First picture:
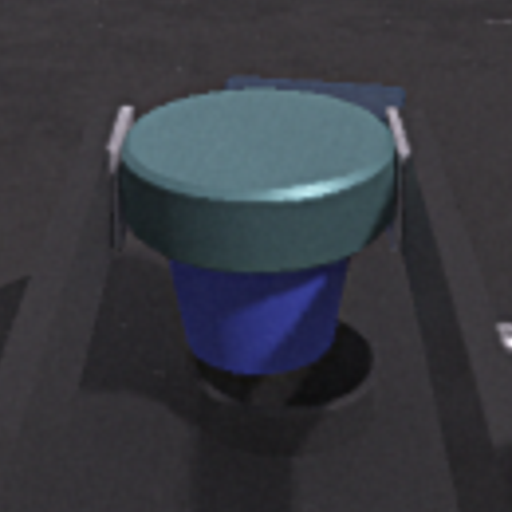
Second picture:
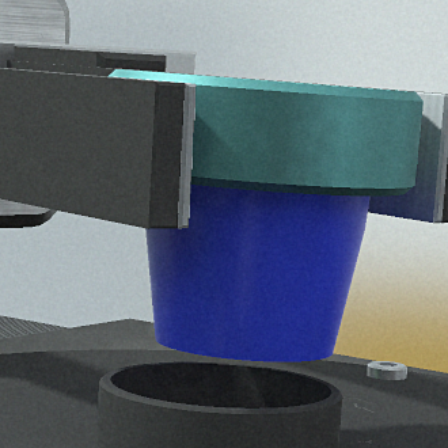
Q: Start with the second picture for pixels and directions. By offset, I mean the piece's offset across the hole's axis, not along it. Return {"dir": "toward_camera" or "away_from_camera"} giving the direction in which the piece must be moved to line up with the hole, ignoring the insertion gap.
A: {"dir": "toward_camera"}
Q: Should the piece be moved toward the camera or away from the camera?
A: toward the camera
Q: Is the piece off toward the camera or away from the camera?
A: away from the camera
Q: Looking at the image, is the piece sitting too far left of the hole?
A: No
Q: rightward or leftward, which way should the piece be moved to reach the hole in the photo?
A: leftward
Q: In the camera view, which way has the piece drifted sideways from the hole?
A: To the right
